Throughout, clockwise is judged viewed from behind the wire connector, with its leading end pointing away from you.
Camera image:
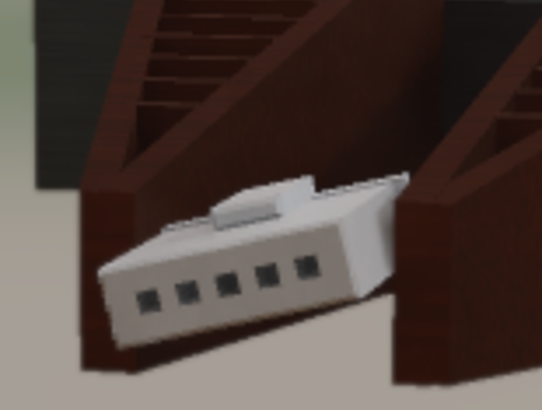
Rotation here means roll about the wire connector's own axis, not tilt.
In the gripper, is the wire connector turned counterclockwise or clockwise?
Clockwise

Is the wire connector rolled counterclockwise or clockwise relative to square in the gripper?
Clockwise
